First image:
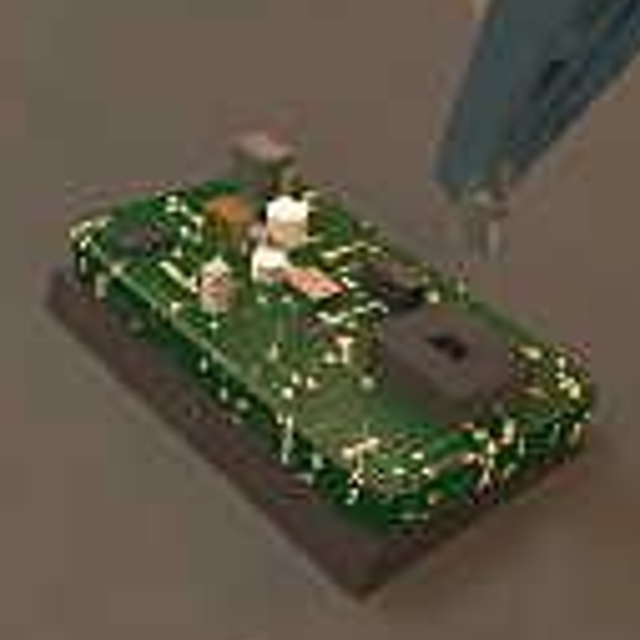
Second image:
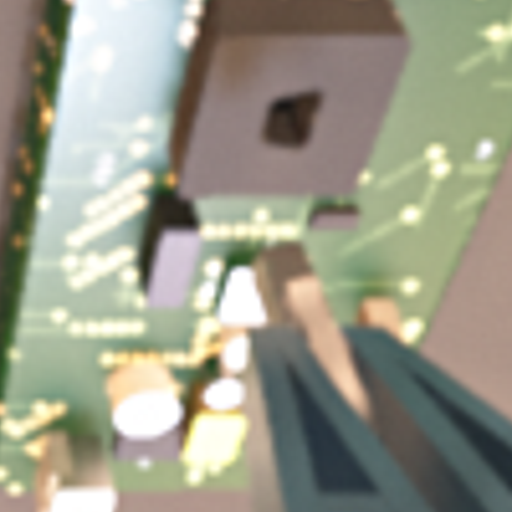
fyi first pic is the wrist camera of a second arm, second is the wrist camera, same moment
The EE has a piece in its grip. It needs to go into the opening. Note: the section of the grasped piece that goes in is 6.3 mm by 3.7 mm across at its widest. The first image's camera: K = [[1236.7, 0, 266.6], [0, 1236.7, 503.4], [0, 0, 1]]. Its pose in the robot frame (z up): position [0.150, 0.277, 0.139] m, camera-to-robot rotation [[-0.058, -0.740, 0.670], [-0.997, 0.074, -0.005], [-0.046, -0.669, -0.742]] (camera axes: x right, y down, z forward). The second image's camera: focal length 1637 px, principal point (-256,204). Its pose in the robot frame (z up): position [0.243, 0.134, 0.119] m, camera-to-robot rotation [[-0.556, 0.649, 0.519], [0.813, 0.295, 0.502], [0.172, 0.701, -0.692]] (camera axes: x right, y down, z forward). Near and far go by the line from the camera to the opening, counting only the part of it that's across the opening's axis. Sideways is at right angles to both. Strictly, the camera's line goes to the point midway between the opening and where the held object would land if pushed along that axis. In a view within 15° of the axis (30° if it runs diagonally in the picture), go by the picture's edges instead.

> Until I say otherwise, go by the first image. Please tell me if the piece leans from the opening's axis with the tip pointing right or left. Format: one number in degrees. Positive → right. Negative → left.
6
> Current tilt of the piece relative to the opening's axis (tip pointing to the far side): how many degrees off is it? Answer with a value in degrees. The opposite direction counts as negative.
2
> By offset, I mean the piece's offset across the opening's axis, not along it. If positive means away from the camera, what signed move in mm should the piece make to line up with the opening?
-5 mm
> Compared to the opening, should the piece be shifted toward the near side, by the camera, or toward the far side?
Toward the near side, 5 mm.
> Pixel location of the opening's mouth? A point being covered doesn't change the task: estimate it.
(452,346)
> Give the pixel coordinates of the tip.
(477,241)
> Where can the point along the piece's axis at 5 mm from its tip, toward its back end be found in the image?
(480,210)
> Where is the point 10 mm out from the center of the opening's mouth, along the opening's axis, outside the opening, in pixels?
(465,288)
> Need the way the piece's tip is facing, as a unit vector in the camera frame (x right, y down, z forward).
[0.02, 0.74, 0.68]
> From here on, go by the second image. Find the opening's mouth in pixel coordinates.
(290,120)
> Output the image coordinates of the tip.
(272,262)
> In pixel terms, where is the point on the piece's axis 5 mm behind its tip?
(290,308)
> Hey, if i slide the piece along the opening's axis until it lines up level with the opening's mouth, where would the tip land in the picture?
(235,147)
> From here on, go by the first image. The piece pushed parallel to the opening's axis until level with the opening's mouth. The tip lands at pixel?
(458,327)
